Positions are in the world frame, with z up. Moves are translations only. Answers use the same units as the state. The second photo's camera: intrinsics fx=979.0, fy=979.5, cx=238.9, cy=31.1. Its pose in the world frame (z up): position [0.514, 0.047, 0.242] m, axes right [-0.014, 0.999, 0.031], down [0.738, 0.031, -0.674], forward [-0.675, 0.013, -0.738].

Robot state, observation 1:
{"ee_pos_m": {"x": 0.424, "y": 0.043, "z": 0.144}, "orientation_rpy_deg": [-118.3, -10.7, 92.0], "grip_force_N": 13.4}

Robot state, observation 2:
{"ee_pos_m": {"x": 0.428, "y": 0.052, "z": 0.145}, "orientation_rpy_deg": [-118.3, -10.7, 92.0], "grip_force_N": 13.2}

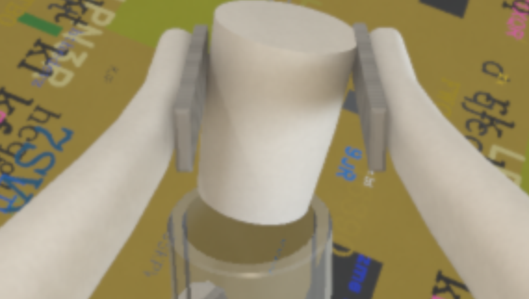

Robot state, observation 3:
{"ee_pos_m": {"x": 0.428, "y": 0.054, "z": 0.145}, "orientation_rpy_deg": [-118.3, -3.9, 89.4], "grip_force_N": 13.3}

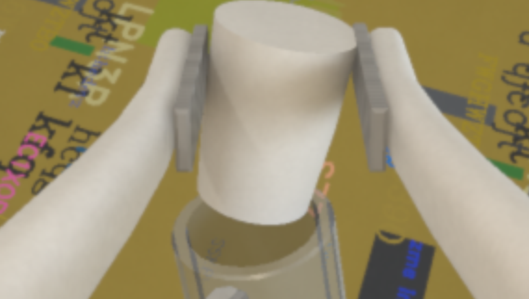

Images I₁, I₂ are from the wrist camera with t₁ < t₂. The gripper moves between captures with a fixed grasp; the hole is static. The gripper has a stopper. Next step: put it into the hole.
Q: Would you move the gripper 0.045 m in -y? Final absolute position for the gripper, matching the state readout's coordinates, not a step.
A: {"x": 0.428, "y": 0.009, "z": 0.145}

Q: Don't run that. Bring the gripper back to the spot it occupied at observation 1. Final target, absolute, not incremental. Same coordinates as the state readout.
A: {"x": 0.424, "y": 0.043, "z": 0.144}
